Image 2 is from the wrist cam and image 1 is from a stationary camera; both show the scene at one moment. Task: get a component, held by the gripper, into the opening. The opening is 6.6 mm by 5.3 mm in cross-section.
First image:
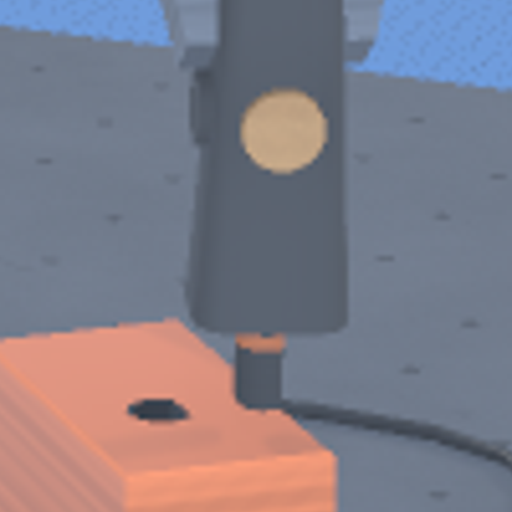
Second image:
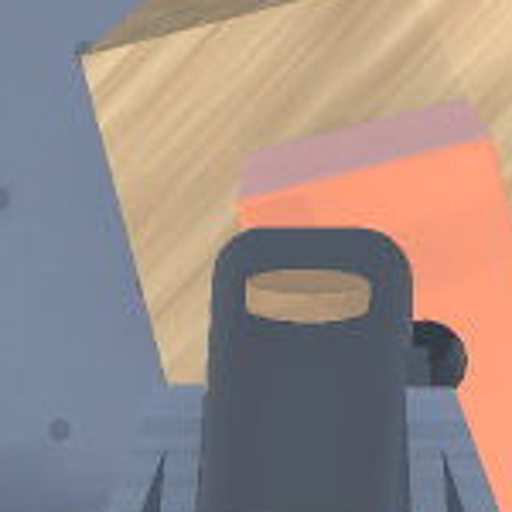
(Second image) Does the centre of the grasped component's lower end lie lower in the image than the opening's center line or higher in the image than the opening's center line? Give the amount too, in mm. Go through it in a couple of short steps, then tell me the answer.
Tip at [313, 300], opening at [425, 361]
Gap along the axis ≈ 2.7 mm
Pushed straight in, it lands at [313, 292]
Its miss has a component of 69.1 px up in the image
Scale that way ≈ 11.85 px/mm
Offset = 69.1 / 11.85 = 5.8 mm
Final answer: higher, 5.8 mm

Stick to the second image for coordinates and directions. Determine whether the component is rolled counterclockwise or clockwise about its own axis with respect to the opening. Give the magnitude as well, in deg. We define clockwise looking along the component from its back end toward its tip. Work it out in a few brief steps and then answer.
Across its tip, its midline runs from [290, 299] to [337, 300]
Matched to the opening, that would run from [291, 305] to [336, 294]
So it's rolled about 15° clockwise
Final answer: clockwise, 15 degrees
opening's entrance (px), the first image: [161, 410]
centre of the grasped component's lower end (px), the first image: [261, 402]
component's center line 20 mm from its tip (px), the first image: [269, 216]
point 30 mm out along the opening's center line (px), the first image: [165, 132]
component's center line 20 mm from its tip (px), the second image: [309, 361]
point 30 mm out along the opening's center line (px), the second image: [453, 478]
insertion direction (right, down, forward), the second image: [0.00, -0.05, 1.00]
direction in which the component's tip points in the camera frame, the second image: [0.02, -0.04, 1.00]
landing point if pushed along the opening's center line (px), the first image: [260, 427]
